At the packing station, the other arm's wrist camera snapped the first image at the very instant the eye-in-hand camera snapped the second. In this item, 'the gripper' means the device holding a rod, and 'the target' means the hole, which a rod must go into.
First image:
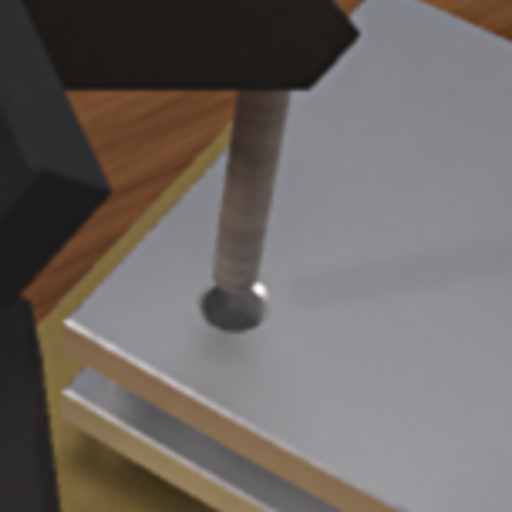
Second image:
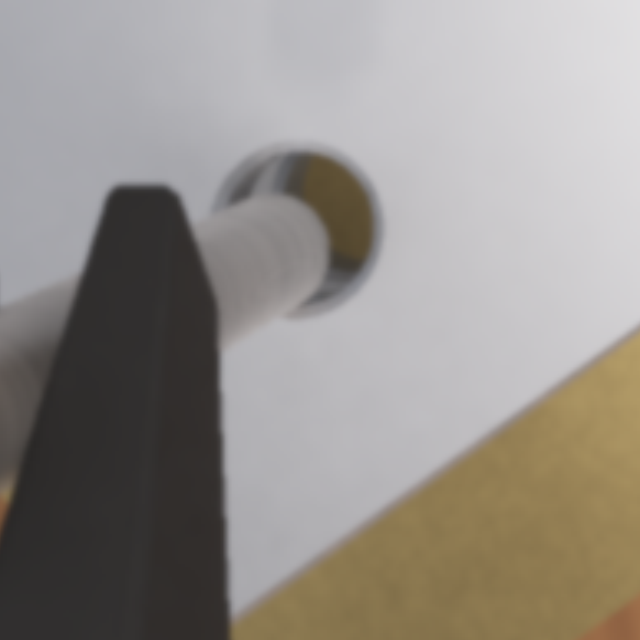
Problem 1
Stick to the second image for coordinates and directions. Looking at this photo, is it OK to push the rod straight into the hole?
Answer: Yes. It's lined up and straight, so push it straight in.
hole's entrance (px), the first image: [234, 303]
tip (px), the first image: [235, 274]
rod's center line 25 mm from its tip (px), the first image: [260, 117]
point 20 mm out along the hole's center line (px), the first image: [253, 187]
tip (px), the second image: [271, 253]
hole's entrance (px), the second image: [296, 229]
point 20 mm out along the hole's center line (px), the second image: [196, 280]
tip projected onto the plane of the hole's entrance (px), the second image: [296, 239]
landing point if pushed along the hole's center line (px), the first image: [230, 304]
